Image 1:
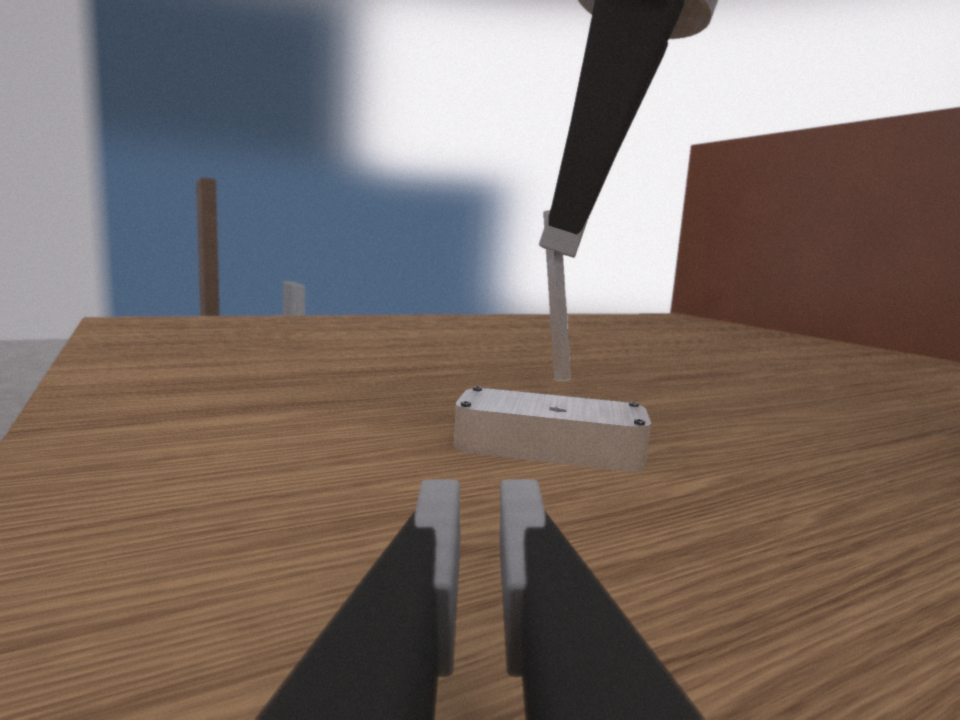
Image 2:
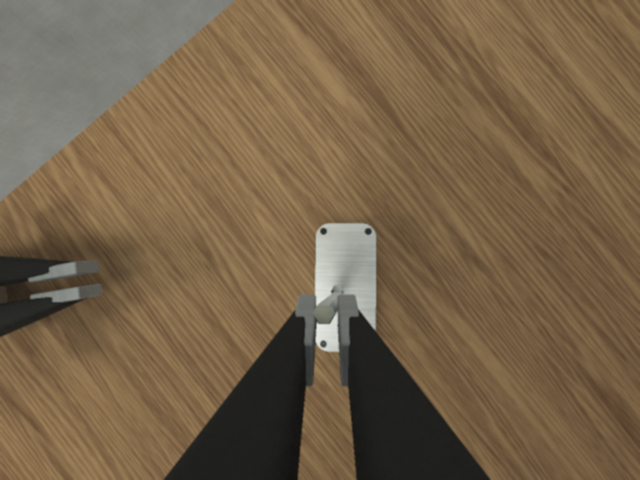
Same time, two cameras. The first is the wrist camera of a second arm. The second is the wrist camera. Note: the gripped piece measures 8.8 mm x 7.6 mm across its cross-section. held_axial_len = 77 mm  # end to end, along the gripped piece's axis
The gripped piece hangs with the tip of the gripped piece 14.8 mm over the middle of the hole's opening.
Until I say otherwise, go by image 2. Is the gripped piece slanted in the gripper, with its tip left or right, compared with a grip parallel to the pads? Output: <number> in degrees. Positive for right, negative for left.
6

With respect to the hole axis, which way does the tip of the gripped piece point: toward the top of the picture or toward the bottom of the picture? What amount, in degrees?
8° down

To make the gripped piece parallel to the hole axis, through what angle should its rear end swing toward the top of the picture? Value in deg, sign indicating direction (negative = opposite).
-8

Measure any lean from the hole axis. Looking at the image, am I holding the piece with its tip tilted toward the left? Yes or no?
No

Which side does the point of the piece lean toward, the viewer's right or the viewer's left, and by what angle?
The viewer's right, 3°
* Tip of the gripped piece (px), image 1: (562, 379)
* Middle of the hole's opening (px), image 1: (557, 409)
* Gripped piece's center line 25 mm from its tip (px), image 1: (559, 326)
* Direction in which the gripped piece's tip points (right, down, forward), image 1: [0.09, 0.97, 0.23]
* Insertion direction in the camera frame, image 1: [-0.06, 0.98, 0.20]
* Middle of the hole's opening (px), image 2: (337, 291)
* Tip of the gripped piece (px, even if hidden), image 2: (337, 298)
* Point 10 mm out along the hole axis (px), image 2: (337, 294)
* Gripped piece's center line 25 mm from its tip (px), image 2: (334, 301)
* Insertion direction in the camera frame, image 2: [0.04, -0.01, 1.00]
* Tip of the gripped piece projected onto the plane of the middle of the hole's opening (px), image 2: (337, 293)
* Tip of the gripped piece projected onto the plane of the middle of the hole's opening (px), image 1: (560, 409)

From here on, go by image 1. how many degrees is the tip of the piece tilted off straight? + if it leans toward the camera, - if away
-3°

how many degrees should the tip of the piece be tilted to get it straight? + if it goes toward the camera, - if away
+3°
